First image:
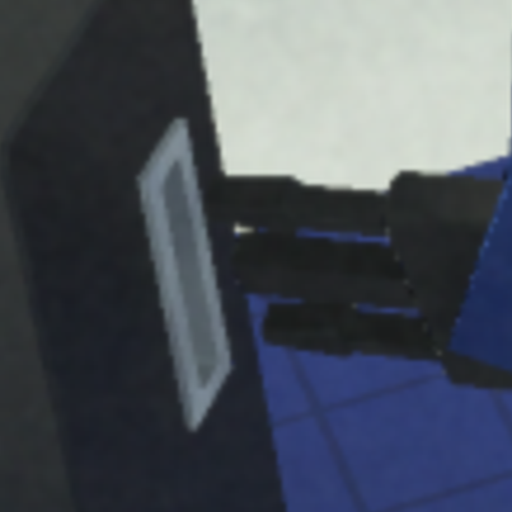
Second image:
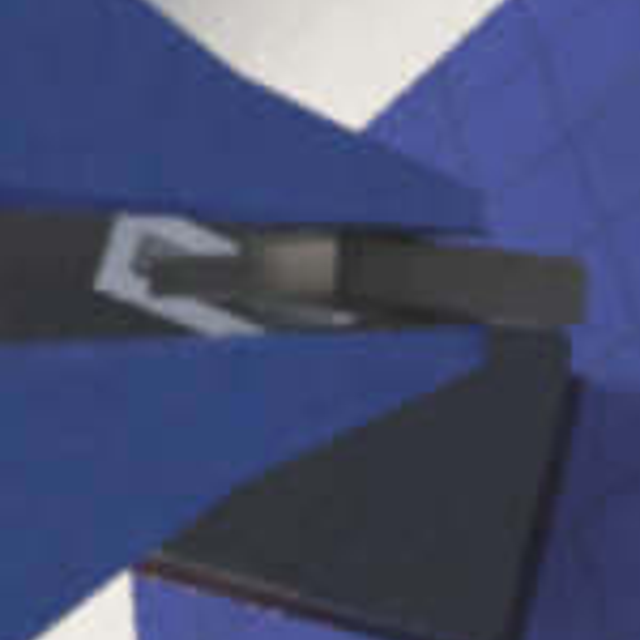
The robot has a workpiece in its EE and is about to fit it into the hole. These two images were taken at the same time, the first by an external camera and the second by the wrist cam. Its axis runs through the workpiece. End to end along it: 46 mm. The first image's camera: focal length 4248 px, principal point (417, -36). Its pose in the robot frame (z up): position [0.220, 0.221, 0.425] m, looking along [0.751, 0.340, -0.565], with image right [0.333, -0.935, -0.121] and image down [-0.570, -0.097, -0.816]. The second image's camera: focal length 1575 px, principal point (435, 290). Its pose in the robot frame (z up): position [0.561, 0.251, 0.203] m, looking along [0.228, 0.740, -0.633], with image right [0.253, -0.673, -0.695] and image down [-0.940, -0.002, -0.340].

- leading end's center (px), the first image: (240, 261)
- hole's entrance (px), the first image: (190, 275)
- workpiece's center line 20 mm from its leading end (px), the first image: (383, 275)
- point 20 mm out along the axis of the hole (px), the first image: (332, 294)
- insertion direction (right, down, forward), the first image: [-0.94, -0.10, 0.34]
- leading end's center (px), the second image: (248, 286)
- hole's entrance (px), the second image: (236, 294)
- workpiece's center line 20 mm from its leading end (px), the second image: (336, 284)
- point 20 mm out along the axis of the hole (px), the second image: (325, 295)
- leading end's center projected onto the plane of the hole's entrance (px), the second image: (215, 286)
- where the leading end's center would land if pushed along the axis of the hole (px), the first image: (185, 254)
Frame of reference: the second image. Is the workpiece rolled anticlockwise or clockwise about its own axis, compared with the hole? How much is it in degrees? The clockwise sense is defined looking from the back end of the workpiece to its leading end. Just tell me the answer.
16 degrees anticlockwise
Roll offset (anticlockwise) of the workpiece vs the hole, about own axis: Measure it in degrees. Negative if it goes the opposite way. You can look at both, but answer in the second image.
16
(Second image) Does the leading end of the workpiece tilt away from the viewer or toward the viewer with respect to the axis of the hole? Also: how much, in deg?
2 degrees away
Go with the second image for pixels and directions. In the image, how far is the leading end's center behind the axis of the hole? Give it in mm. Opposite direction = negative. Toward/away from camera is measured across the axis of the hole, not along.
-4
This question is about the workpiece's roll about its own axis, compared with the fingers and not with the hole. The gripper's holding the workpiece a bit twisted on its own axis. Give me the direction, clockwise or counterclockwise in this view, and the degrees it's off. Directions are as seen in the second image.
Clockwise, 4°
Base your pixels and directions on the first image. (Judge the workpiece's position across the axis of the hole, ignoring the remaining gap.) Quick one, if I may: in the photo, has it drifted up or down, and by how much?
Up, 3 mm
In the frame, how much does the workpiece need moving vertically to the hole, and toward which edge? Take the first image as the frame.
3 mm, toward the bottom edge
